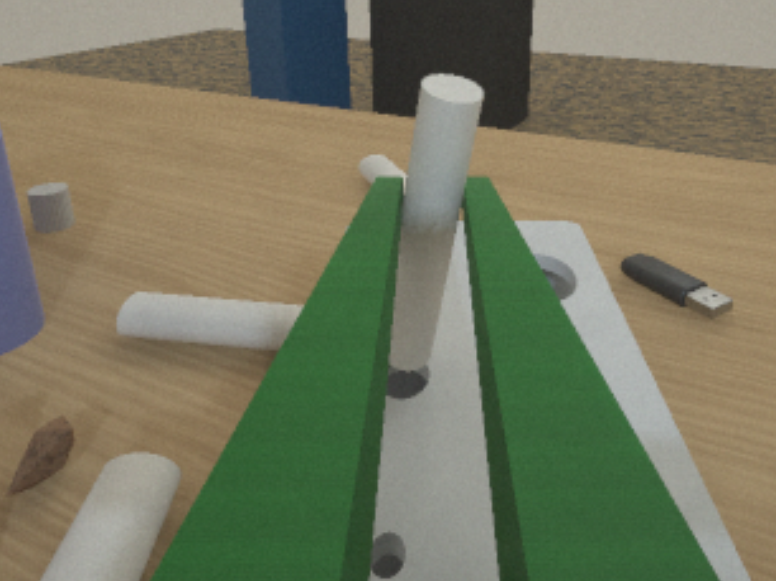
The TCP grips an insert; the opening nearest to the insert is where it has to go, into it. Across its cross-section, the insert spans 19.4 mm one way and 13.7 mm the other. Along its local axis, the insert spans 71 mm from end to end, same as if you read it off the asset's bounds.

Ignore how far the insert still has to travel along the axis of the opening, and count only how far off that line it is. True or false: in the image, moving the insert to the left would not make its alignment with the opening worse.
True
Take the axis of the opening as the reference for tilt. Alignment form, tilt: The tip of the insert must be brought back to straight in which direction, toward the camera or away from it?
The tip must be brought back 6° toward the camera.
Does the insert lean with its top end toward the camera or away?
toward
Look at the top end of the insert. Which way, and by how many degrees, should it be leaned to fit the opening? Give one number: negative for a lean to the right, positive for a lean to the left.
+9°
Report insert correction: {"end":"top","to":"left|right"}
{"end":"top","to":"left"}
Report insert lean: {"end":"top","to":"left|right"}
{"end":"top","to":"right"}
